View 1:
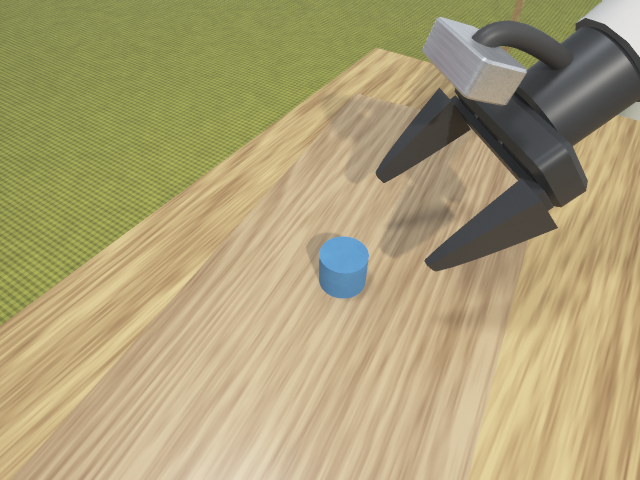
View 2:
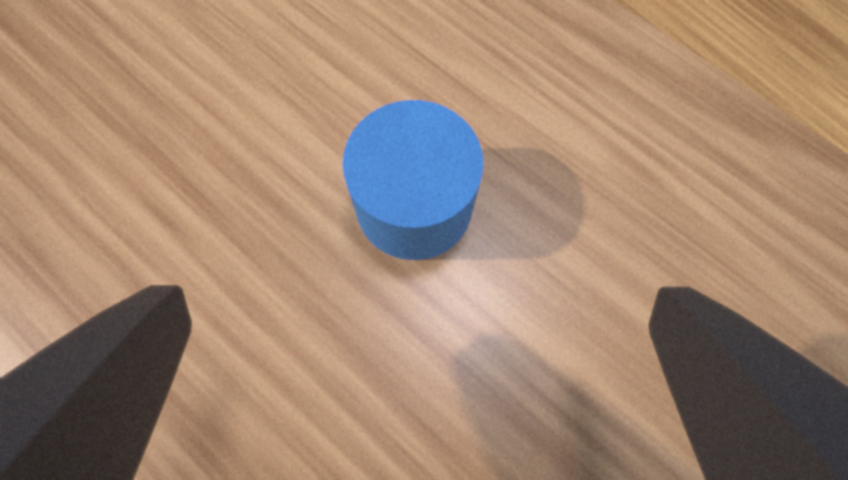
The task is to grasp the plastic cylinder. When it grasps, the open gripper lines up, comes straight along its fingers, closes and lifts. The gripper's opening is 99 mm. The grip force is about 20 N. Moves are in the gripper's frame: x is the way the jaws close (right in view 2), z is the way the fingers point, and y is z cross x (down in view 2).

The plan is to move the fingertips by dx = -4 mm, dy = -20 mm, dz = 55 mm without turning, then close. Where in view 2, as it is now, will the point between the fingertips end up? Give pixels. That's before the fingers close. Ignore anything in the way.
(407, 124)

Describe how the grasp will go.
The fingers miss it, and close on air.
